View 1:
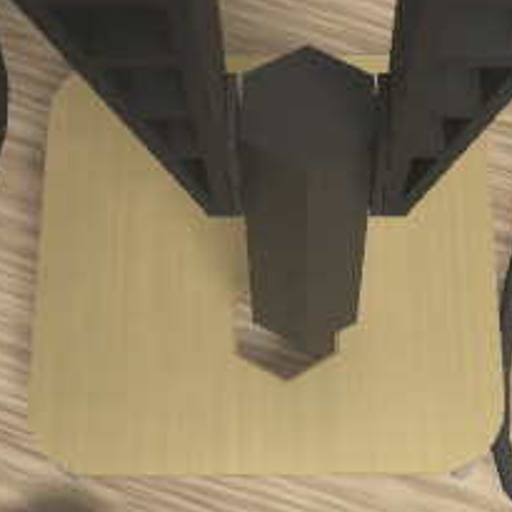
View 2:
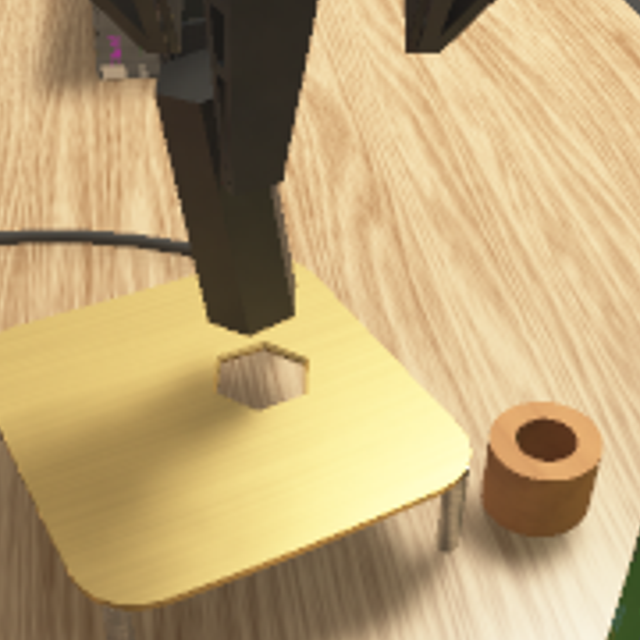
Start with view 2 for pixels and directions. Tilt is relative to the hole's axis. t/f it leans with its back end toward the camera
true

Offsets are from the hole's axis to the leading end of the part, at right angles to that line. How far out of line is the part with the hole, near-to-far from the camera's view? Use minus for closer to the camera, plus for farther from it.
+3.4 mm

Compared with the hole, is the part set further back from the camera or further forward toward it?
Further back

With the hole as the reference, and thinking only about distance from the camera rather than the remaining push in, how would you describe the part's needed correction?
Closer to the camera

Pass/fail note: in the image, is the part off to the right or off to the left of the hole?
Off to the left

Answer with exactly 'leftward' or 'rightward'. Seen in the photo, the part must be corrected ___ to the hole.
rightward

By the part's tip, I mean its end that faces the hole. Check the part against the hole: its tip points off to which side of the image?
Right
